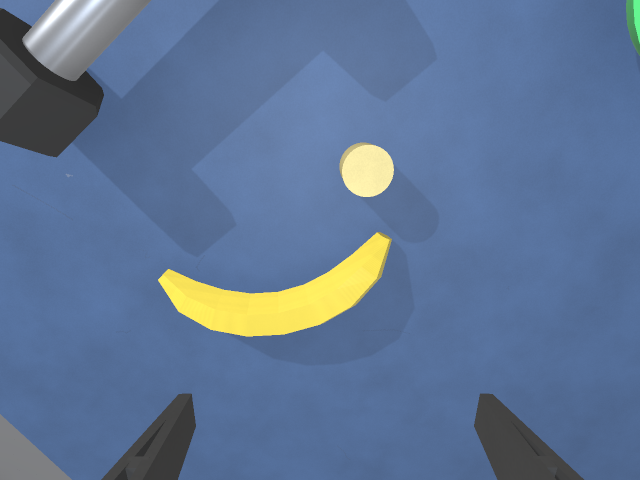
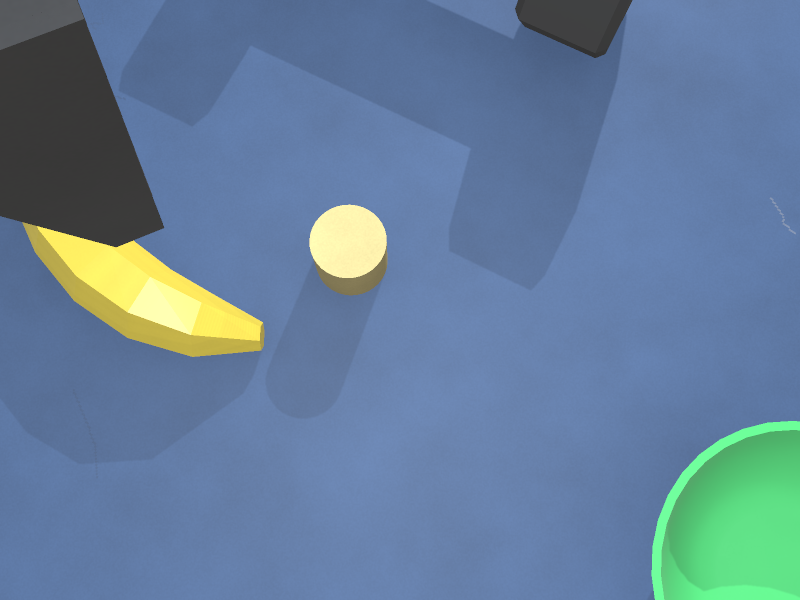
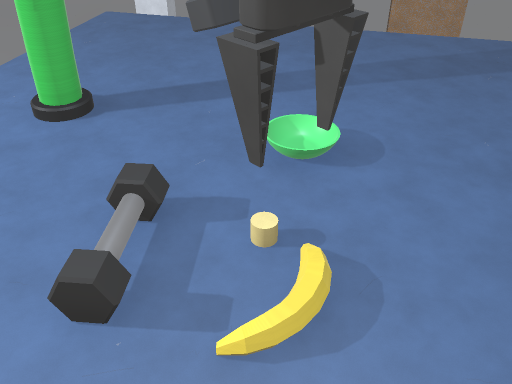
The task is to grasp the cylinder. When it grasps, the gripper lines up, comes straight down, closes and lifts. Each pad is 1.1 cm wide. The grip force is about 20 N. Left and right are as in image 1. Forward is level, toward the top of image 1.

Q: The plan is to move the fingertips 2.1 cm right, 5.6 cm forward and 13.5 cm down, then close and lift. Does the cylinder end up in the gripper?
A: Yes.
